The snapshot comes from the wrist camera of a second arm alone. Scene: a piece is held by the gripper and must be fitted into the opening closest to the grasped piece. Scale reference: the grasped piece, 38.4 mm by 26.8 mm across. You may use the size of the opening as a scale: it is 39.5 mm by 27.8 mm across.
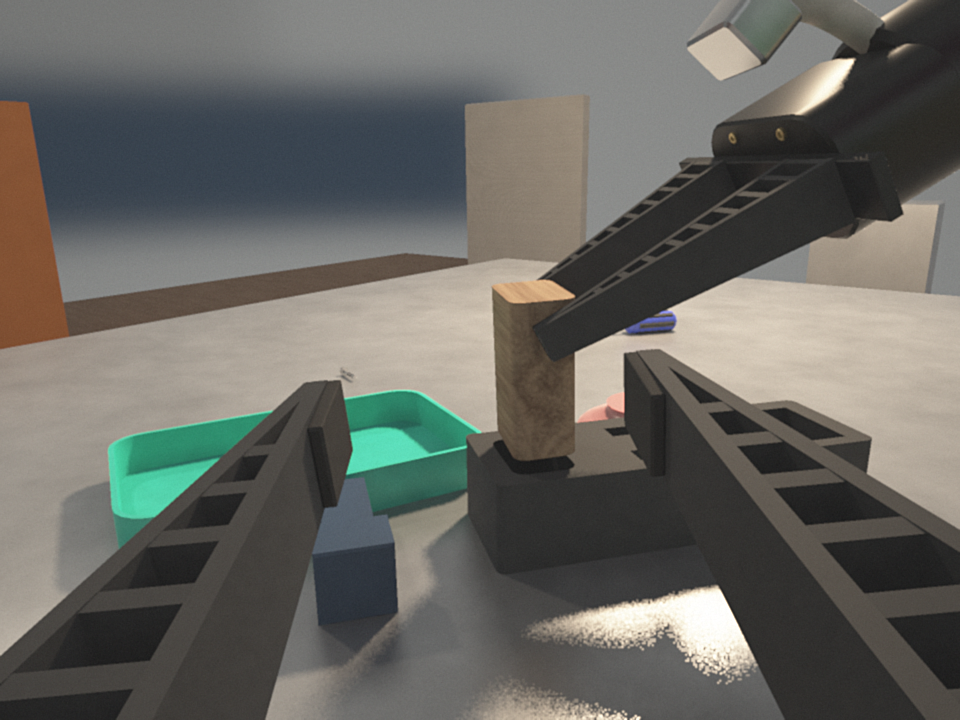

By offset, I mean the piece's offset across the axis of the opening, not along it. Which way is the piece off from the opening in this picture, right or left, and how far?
Right, 1.1 mm
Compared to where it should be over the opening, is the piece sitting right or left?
right
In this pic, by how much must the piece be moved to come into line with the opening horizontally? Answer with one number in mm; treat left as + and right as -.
+1.1 mm
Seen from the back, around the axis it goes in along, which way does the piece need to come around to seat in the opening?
Counterclockwise
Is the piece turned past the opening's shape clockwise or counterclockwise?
clockwise
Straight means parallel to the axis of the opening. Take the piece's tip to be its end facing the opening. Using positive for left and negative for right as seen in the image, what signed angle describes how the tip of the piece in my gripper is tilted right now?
-2°
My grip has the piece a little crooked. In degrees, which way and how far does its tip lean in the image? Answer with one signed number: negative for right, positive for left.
-2°
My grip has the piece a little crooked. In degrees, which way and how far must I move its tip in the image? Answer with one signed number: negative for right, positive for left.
2°
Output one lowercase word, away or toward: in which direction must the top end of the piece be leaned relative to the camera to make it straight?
away
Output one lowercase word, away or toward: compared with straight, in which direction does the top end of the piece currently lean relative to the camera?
toward
